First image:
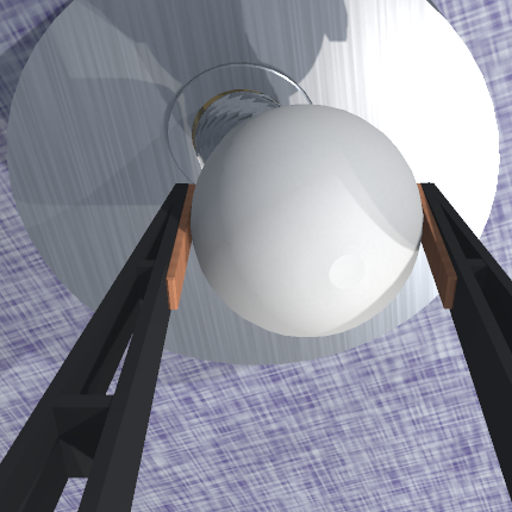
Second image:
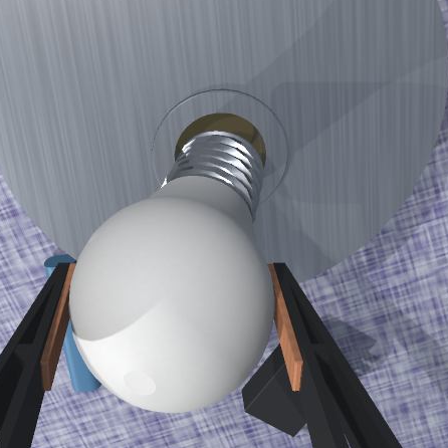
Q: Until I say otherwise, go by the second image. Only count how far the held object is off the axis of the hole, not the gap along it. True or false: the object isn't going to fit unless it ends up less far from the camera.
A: True
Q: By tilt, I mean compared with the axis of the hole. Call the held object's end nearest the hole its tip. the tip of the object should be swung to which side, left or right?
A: left
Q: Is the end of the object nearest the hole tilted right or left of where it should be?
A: right
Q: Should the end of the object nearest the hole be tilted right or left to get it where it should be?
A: left
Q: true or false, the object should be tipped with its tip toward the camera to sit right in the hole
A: false
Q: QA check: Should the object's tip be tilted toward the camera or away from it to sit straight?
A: The tip should be tilted 6° away from the camera.
